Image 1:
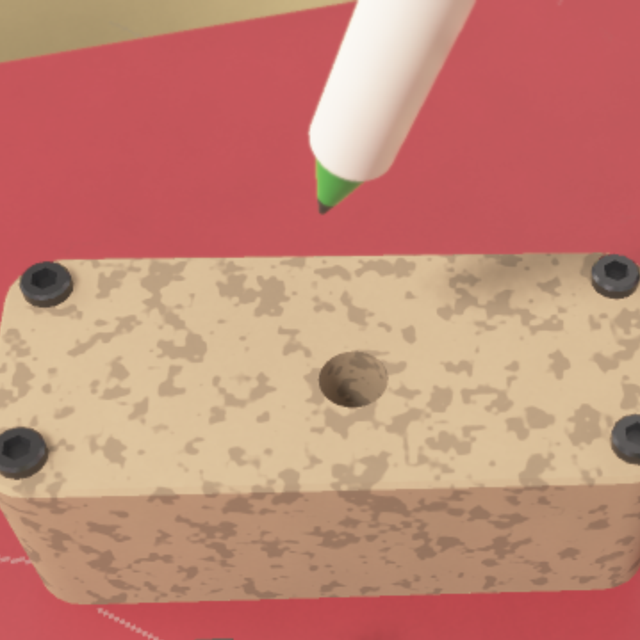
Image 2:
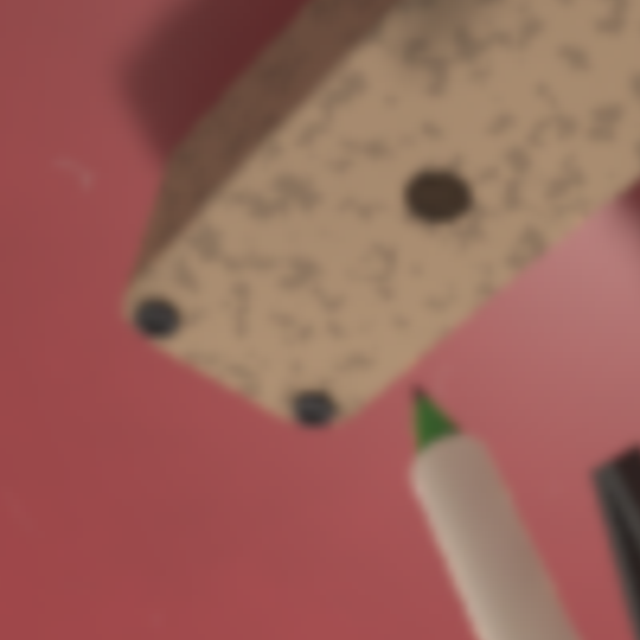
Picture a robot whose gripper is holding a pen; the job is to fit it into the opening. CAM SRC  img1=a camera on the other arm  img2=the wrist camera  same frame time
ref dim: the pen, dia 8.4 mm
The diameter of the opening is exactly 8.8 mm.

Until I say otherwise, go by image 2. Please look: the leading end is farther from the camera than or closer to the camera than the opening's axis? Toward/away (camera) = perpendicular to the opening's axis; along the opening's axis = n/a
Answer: Farther
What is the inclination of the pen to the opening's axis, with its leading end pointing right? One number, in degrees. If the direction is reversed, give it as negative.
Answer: -20
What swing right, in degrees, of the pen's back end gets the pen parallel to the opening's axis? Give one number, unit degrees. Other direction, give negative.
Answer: -20
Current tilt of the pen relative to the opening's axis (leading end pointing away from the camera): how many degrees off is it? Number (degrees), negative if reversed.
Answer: +7
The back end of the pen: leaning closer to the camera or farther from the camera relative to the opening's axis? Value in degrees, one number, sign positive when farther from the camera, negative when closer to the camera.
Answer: -7
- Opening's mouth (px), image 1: x=353, y=379
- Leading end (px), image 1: x=322, y=211
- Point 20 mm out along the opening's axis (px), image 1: x=344, y=276
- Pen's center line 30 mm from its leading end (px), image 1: x=400, y=36
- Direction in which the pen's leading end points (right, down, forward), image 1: [-0.34, 0.30, 0.89]
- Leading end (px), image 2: x=414, y=388
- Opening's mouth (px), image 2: x=438, y=196
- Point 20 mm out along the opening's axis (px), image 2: x=425, y=303
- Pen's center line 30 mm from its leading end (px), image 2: x=499, y=574
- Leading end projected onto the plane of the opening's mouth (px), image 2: x=436, y=209
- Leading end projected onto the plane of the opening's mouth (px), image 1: x=339, y=386
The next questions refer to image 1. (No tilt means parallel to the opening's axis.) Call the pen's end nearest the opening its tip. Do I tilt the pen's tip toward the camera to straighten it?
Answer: Yes.
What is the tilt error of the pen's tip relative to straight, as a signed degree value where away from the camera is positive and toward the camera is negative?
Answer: +15°
